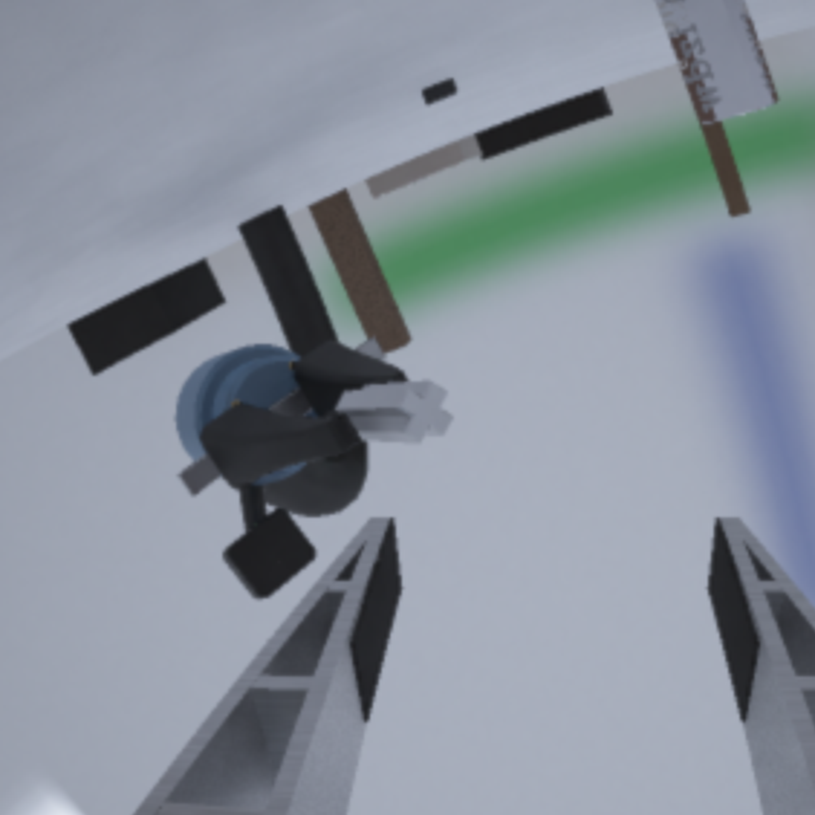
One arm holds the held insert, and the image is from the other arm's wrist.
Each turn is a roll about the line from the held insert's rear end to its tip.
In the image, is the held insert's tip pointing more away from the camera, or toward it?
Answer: Toward

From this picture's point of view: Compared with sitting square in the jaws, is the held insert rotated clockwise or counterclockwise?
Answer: Counterclockwise

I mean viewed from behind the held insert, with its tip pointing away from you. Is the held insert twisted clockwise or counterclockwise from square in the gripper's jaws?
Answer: Clockwise
